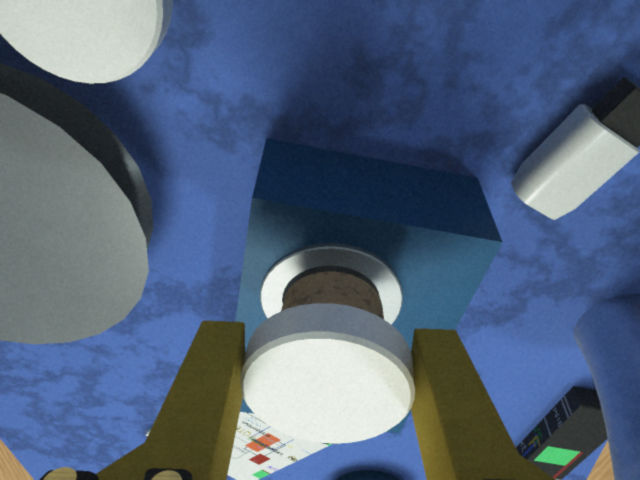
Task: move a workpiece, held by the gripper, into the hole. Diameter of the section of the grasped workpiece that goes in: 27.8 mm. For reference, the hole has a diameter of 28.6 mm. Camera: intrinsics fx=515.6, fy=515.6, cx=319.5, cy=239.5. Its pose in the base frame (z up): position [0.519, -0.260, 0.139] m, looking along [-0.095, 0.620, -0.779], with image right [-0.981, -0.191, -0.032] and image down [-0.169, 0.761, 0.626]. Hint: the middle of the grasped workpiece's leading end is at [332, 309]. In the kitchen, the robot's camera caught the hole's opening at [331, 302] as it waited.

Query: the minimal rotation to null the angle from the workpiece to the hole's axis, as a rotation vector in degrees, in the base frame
[-1, -3, 0]
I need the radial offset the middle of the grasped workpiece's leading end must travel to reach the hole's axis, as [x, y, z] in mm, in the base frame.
[-1.2, 9.0, 0.0]
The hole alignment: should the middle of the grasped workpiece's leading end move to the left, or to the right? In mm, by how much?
1 mm left
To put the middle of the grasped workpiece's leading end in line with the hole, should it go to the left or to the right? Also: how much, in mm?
1 mm left
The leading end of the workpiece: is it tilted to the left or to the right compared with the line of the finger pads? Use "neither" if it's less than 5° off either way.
neither
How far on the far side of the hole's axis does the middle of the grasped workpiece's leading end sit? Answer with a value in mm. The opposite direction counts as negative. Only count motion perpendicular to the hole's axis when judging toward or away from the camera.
-9
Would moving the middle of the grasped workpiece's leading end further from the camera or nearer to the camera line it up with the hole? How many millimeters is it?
9 mm further
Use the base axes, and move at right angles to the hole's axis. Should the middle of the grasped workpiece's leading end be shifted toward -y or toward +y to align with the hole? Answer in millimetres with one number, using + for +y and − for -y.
9
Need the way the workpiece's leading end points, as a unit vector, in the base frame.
[-0.05, 0.03, -1.00]
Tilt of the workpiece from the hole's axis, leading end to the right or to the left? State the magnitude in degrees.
2° right
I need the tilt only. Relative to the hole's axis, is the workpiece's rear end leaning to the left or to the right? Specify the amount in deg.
2° left
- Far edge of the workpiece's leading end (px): [331, 343]
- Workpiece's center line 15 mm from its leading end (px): [329, 353]
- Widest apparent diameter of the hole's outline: 98 px
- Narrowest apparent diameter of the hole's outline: 69 px
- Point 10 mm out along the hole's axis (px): [330, 328]
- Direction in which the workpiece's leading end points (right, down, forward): [0.07, -0.60, 0.80]
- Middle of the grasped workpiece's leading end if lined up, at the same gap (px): [330, 332]
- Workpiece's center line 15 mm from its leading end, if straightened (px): [331, 355]
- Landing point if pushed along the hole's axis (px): [333, 279]
